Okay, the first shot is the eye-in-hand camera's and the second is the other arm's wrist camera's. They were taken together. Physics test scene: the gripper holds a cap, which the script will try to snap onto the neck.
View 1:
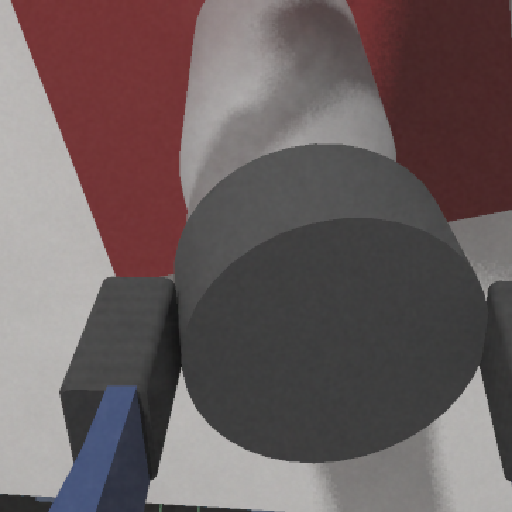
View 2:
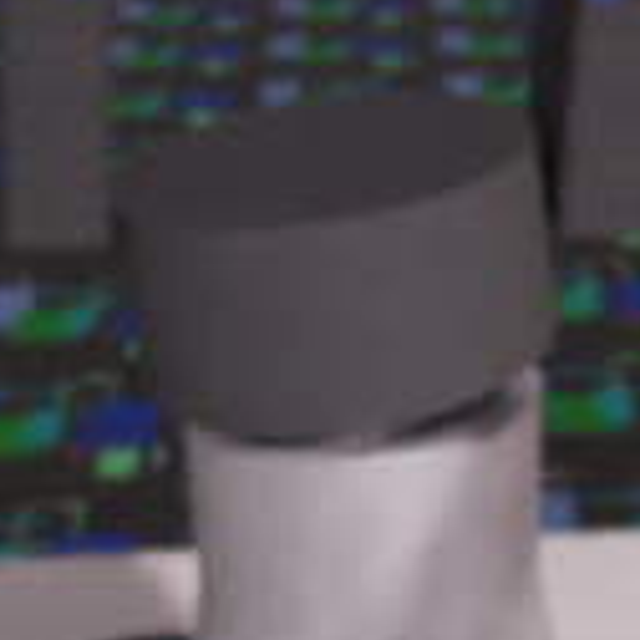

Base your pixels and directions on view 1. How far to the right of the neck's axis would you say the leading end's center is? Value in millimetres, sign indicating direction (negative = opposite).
2.2
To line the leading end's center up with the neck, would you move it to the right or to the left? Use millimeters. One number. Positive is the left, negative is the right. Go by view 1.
2.2
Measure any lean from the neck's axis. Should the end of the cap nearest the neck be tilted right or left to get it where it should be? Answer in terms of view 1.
right
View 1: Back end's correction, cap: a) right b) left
b
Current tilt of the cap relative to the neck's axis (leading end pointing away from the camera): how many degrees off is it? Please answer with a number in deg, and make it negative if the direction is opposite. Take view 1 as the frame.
-2.4
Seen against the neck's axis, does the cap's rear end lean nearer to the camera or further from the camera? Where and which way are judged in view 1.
Further
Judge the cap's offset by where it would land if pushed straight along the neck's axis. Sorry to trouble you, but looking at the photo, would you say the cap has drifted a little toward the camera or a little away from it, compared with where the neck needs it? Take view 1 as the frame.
toward
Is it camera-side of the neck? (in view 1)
Yes.
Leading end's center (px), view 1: (314,269)
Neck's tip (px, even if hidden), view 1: (300,276)
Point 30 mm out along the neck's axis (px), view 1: (313,401)
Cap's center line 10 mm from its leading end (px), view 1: (326,309)
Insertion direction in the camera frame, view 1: [-0.11, -0.59, 0.80]
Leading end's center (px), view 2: (350,347)
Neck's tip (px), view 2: (361,380)
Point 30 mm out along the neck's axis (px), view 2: (348,91)
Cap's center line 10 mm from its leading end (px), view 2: (334,251)
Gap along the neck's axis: 5.9 mm
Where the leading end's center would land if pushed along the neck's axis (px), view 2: (352,402)
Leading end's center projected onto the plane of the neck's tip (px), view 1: (311,248)
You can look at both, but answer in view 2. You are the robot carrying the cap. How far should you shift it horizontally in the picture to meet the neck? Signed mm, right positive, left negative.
+1.0 mm
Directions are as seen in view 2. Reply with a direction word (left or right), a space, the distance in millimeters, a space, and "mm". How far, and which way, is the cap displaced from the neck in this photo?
left 1.0 mm
